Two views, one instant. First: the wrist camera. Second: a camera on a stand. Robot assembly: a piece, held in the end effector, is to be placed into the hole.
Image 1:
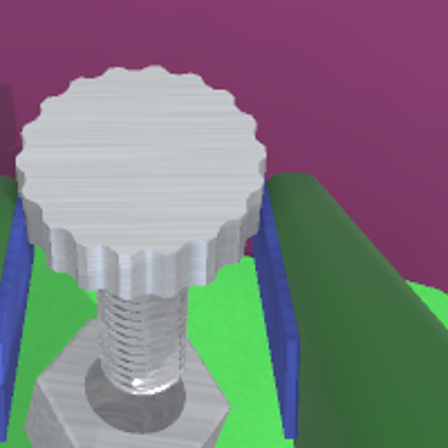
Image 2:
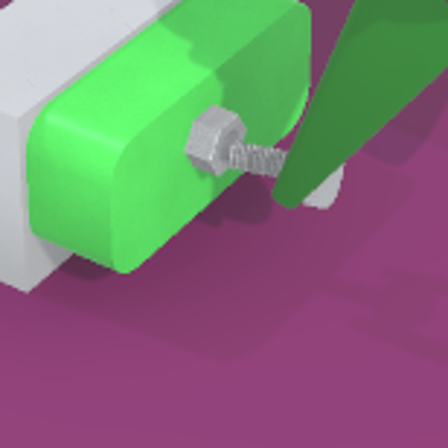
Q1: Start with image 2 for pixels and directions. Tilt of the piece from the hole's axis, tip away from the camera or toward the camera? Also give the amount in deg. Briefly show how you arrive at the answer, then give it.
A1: If it were straight, the piece would be seen about 64° from end-on
It's seen about 70° from end-on
Its rear end leans 70 - 64 = 6° away from the camera, so its tip points toward the camera
Answer: toward, 6°

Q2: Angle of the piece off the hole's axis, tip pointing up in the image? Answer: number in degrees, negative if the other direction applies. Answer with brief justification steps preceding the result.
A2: Tip at (233, 154)
20 mm back along its center line: (303, 168)
If it were straight, that would be at (296, 179)
The difference has a component of 13.3 px up in the image
At about 3.73 px/mm, that's 13.3 / 3.73 = 3.6 mm
Its rear end leans asin(3.6 / 20) = 10° that way, so its tip points down in the image
Answer: -10

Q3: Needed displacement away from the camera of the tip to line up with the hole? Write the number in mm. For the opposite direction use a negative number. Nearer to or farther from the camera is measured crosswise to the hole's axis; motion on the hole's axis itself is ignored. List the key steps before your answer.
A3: Image 2: tip at (233, 154), hole at (229, 145)
Image 1: tip at (143, 360), hole at (135, 390)
Let g be the gap along the axis, d the offset away from image 2's camera, and s the offset downward in image 2
s ≈ 1.8 mm
In image 2 it looks 2.1 mm out along the axis: 0.89 g + 0.45 d = 2.1
In image 1 it looks -0.2 mm across the axis (right is positive): -0.88 d + 0.48 s = -0.2
Solving: g = 1.7 mm, d = 1.2 mm
Answer: -1.2
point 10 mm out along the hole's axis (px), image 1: (157, 323)
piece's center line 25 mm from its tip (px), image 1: (141, 184)
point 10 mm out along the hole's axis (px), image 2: (260, 158)
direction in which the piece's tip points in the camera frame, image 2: [-0.96, -0.17, 0.22]
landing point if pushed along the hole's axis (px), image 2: (228, 152)
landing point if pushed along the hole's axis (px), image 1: (139, 371)

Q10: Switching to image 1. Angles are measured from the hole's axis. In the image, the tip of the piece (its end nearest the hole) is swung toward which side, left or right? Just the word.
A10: right

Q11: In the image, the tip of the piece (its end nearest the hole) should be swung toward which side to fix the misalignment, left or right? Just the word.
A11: left
